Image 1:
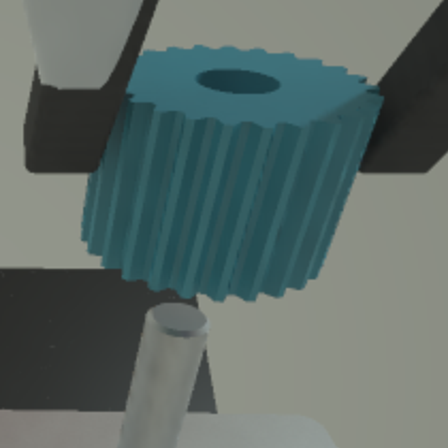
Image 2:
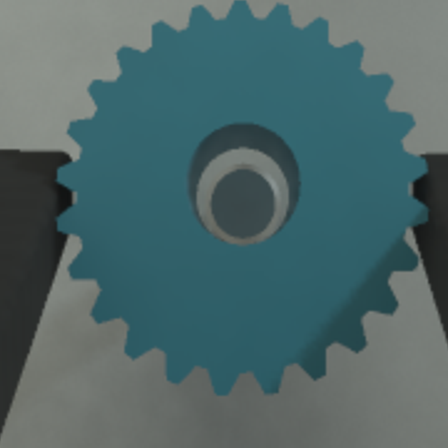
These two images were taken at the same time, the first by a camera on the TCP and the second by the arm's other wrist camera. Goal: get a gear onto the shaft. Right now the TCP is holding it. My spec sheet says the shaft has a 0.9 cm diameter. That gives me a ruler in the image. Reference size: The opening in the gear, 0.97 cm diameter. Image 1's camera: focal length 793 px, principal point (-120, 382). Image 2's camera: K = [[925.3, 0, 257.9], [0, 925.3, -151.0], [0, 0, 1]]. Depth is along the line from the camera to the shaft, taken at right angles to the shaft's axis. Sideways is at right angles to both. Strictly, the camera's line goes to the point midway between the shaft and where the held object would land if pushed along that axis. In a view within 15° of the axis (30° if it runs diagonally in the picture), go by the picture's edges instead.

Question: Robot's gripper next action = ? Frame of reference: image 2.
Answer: It's lined up and straight, so slide it straight on.
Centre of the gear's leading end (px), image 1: (197, 241)
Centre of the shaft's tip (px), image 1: (179, 316)
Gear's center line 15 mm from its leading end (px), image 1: (224, 133)
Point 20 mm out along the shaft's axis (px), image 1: (211, 186)
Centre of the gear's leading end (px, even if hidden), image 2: (242, 196)
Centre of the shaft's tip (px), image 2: (243, 203)
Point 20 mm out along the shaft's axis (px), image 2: (243, 193)
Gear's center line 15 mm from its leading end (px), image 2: (242, 187)
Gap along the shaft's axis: 12.0 mm
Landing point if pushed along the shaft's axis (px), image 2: (242, 202)
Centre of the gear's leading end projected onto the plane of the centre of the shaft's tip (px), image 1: (178, 315)

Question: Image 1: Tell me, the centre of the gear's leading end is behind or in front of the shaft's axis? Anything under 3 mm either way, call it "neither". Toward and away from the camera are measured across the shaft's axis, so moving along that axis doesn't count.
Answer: neither

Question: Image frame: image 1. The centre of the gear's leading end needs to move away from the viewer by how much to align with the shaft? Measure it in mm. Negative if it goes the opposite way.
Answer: -0.1
